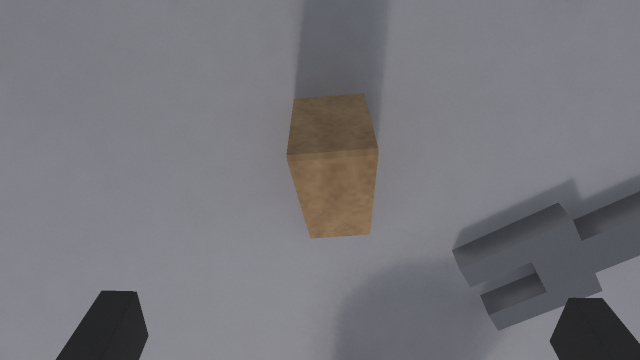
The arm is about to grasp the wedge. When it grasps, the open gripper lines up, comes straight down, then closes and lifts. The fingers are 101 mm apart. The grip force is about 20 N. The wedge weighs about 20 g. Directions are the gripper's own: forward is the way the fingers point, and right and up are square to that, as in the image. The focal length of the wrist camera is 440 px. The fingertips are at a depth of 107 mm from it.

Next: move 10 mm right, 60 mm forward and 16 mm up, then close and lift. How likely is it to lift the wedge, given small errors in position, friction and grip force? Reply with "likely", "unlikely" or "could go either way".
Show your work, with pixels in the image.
Open fingertips: [224, 143] and [519, 149]
Their height above the table: 10 mm
Way in: clear.
The fingers overlap it by 29 mm from their tips.
Width at the pads: 24 mm
Once gripped, the pads press on it head-on.
Weight: about 20 g
Center of mass: [334, 169], 7 mm horizontally from the middle of where it's gripped
The pads can hold that.
Answer: likely
